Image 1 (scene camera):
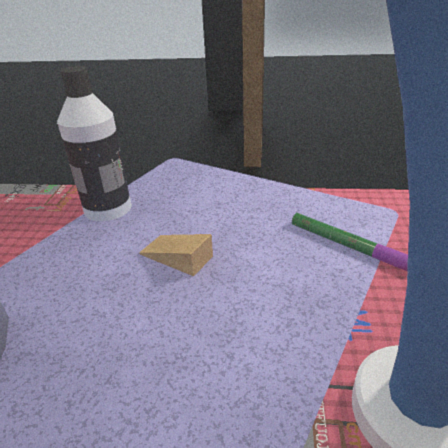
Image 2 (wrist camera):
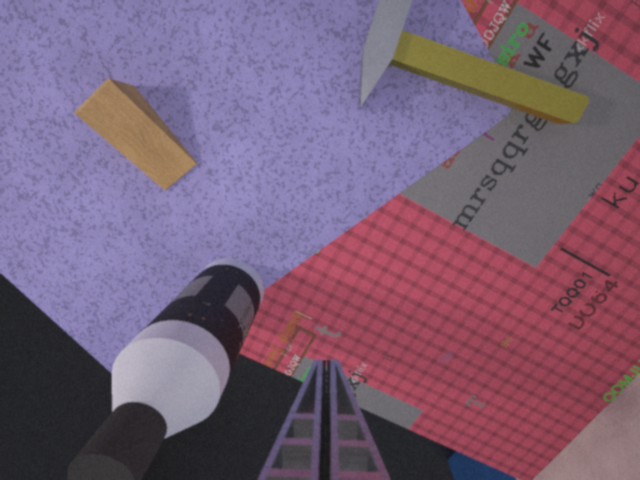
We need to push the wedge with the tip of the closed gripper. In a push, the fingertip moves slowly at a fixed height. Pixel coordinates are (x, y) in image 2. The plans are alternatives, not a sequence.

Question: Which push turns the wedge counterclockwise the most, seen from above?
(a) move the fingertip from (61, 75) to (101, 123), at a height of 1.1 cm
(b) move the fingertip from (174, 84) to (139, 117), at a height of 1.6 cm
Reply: (a)

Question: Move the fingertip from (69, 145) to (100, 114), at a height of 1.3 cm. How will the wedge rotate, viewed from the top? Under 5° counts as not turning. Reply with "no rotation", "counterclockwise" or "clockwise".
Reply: clockwise

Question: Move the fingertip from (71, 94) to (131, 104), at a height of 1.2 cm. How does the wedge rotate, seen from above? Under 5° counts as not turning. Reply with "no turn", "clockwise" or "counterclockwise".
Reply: clockwise

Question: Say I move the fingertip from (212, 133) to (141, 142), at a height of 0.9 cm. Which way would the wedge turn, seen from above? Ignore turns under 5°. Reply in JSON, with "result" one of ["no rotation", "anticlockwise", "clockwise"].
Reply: {"result": "clockwise"}

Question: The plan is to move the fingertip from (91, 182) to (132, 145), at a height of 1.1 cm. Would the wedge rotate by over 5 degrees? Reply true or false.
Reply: true

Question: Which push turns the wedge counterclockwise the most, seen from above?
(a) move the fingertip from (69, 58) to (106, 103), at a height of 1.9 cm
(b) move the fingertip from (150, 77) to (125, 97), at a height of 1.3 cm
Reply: (b)
